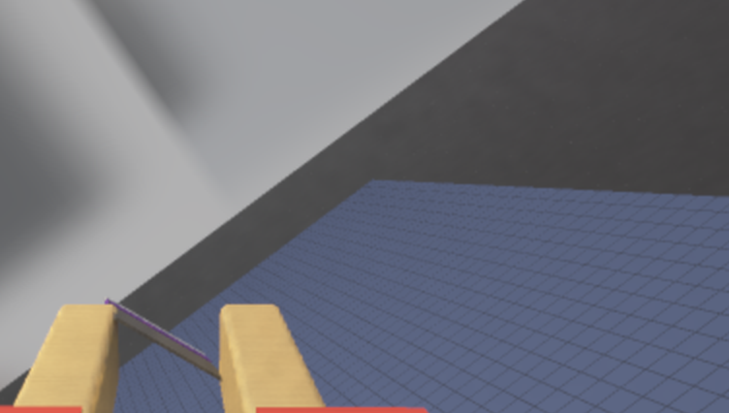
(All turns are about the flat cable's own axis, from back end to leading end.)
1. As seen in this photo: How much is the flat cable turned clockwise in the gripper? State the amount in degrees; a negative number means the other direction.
31.4

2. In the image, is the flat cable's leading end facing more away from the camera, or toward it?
away
